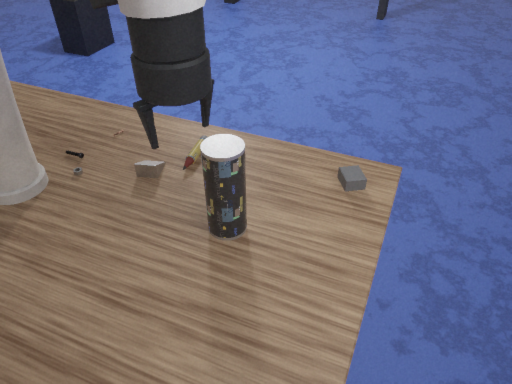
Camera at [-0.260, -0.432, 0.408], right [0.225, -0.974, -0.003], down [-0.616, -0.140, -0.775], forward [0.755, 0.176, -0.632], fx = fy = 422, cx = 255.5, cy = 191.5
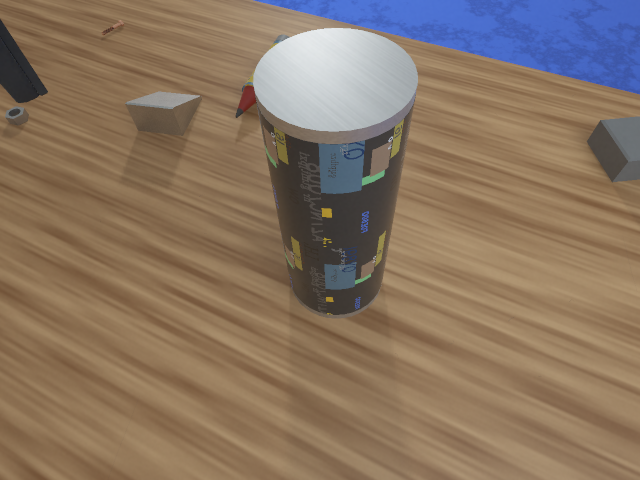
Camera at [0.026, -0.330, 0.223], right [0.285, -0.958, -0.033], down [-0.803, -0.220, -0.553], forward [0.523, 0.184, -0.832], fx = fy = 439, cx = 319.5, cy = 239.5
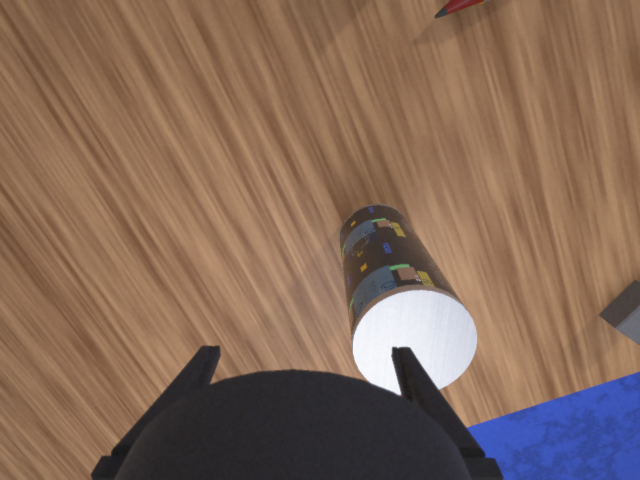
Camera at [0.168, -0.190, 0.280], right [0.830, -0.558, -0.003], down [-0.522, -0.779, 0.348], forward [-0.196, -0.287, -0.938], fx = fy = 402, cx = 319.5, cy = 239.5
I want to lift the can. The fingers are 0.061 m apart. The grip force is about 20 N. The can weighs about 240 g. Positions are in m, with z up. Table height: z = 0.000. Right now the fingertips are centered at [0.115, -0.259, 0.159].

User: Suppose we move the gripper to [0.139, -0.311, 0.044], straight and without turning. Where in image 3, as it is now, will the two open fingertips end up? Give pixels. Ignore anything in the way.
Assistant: [341, 282] and [435, 283]

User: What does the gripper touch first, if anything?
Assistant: The can
